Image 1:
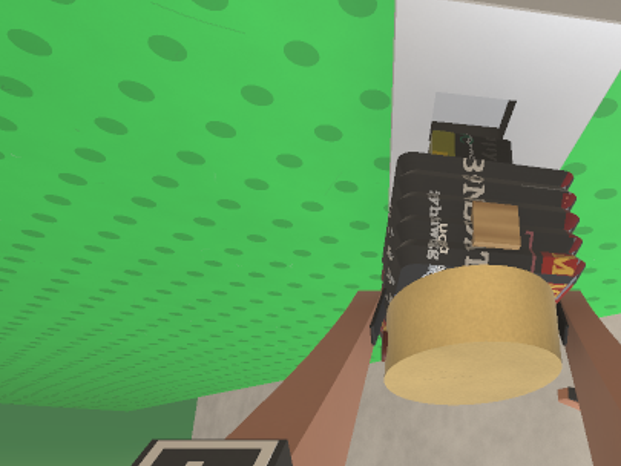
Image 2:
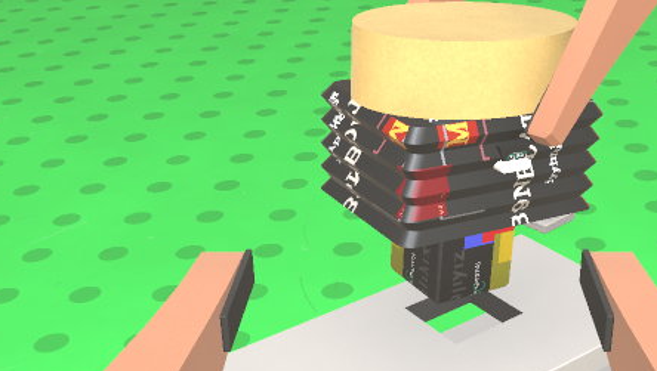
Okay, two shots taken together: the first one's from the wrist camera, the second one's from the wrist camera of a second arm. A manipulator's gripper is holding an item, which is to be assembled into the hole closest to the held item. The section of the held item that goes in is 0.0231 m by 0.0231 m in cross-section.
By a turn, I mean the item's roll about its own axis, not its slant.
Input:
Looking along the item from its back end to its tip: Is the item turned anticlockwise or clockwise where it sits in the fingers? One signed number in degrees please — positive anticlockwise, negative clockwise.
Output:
-13

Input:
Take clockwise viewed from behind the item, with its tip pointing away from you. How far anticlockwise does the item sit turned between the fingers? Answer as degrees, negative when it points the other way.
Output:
-13

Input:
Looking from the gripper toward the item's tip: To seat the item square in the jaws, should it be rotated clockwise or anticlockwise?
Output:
anticlockwise
